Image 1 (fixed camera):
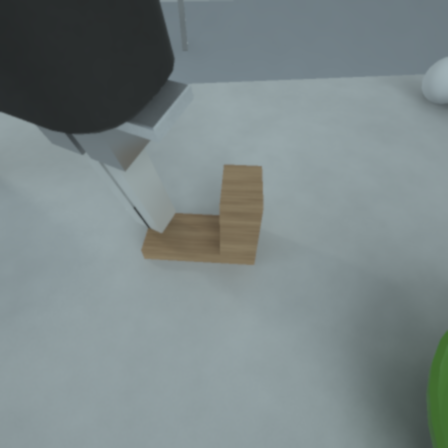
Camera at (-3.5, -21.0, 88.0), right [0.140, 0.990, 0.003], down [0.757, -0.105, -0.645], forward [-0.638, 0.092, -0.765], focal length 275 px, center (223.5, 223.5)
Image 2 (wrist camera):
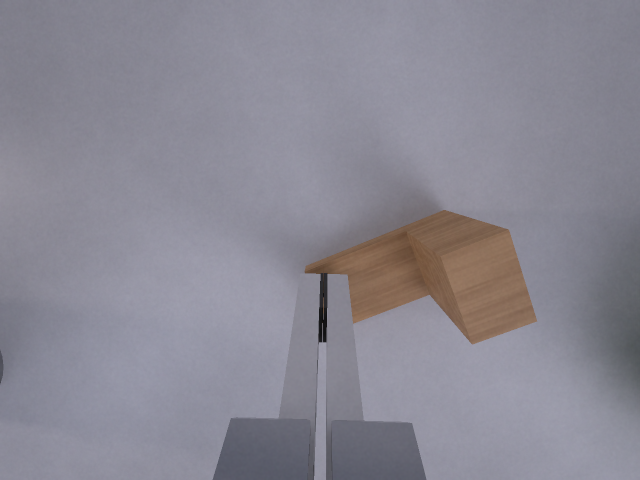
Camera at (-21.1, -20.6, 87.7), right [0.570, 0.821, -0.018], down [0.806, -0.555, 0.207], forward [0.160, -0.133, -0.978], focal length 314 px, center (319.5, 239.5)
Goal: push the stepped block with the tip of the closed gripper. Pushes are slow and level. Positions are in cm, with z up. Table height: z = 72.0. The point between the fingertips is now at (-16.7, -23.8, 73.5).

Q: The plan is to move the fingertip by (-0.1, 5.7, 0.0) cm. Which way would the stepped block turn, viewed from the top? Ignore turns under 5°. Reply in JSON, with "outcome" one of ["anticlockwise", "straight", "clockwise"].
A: {"outcome": "clockwise"}

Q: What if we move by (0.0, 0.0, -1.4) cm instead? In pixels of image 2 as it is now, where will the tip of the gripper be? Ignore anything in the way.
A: (323, 279)

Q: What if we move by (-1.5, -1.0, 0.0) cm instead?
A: (289, 275)
